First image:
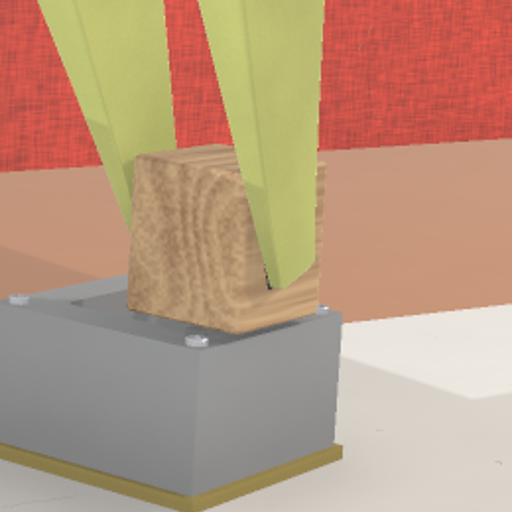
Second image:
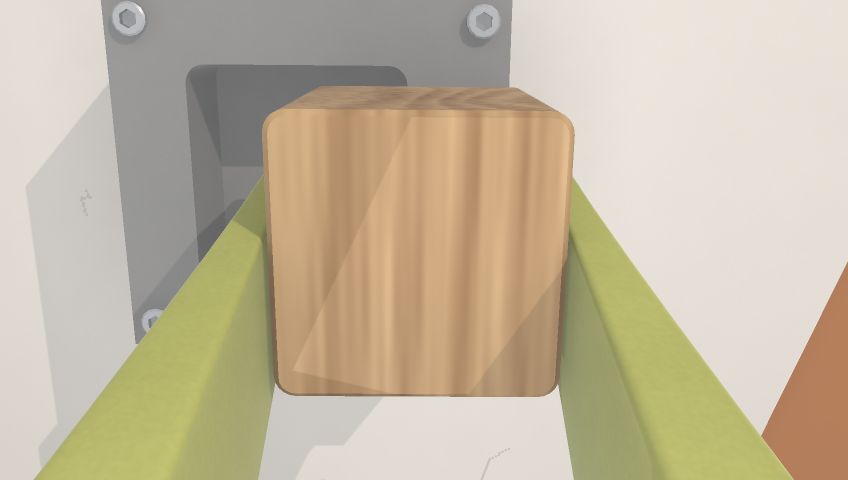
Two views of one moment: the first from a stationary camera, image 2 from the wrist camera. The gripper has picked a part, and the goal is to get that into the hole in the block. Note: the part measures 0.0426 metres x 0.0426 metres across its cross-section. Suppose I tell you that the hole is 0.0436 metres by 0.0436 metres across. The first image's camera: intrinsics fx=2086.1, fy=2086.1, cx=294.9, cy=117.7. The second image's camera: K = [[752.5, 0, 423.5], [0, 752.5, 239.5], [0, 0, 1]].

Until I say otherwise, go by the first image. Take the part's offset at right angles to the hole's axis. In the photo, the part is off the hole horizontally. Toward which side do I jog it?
The left side
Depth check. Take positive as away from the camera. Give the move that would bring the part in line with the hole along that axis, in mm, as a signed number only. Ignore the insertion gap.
+17
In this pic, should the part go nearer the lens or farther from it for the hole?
Farther
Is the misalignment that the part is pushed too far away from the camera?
No
